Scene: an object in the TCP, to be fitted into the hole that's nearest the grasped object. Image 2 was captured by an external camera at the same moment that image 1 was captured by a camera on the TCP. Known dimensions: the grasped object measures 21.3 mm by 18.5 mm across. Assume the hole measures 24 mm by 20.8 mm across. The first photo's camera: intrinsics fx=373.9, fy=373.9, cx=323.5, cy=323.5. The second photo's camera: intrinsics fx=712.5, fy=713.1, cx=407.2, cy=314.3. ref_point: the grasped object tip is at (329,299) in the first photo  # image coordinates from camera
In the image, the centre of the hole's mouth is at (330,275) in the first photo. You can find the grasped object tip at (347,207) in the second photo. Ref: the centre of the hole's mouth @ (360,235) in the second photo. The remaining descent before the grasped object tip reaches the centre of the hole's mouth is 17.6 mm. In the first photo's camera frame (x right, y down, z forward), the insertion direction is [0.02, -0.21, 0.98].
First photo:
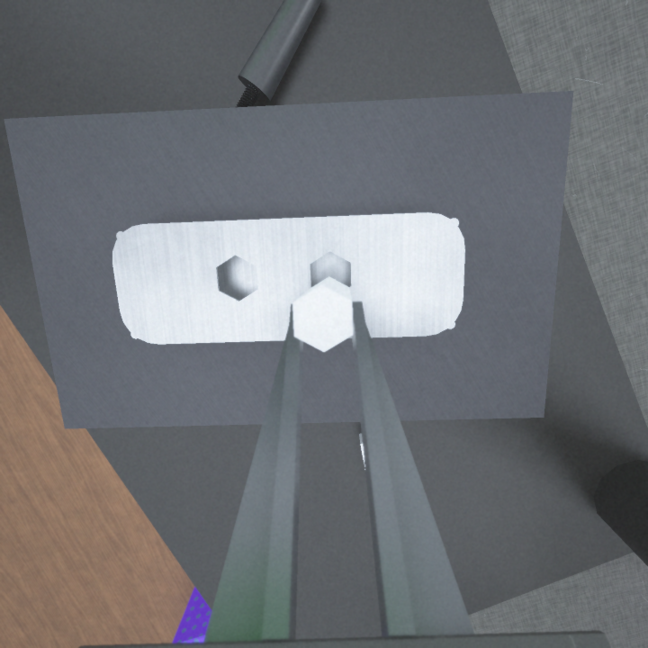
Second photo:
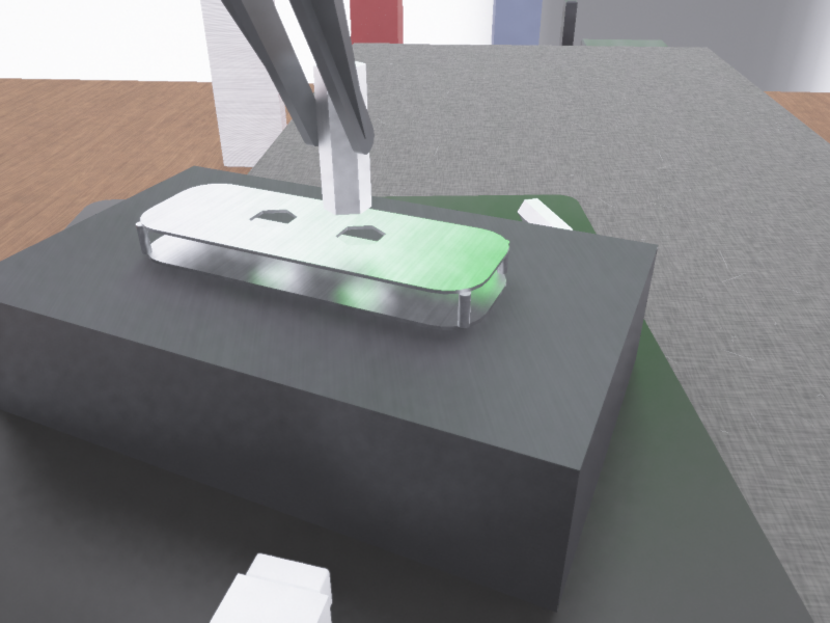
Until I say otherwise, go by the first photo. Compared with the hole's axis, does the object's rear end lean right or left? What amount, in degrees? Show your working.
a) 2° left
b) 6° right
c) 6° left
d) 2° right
Tip at (329,299)
50 mm back along its center line: (324,314)
If it were straight, that would be at (328,320)
The difference has a component of 4.4 px left
At about 2.93 px/mm, that's 4.4 / 2.93 = 1.5 mm
Its rear end leans asin(1.5 / 50) = 2° that way, so its tip points right
=> a

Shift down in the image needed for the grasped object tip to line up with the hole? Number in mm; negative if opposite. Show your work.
Tip at (329,299), hole at (330,275)
Gap along the axis ≈ 17.6 mm
Pushed straight in, it lands at (330,294)
Its miss has a component of 19.2 px down in the image
Scale that way ≈ 1.94 px/mm
Offset = 19.2 / 1.94 = 9.9 mm
=> -9.9
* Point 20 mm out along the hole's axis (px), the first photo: (330,278)
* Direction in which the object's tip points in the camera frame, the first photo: [0.05, -0.17, 0.98]
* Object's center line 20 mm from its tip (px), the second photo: (345,163)
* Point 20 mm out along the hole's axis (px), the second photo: (359,194)
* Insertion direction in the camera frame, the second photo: [0.01, 0.85, 0.52]
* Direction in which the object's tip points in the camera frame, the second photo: [0.02, 0.88, 0.48]
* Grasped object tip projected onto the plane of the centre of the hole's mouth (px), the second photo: (349,243)

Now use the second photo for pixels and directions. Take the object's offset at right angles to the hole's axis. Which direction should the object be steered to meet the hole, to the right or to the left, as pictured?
It should be steered to the right.

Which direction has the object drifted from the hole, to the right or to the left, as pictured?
It has drifted to the left.
